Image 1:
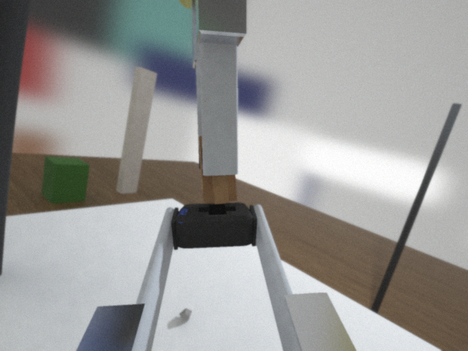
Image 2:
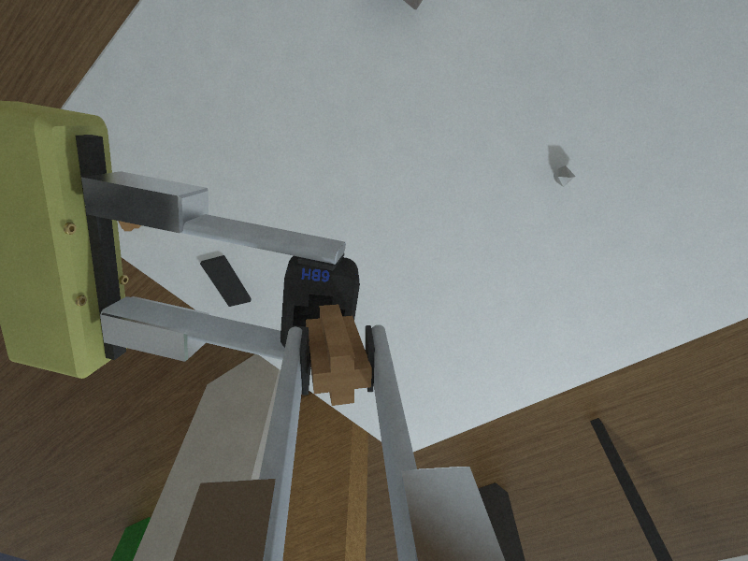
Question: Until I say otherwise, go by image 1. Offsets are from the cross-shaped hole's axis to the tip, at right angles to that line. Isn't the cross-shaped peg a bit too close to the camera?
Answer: No
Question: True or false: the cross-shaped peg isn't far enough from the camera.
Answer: False
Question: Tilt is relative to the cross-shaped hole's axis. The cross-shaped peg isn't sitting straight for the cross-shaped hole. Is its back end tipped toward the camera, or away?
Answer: Away
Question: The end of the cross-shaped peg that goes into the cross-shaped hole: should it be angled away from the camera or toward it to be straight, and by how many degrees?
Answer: Away from the camera, 7°
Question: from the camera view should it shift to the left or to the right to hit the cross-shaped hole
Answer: to the left
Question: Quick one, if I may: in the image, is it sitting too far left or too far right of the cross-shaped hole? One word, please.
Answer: right
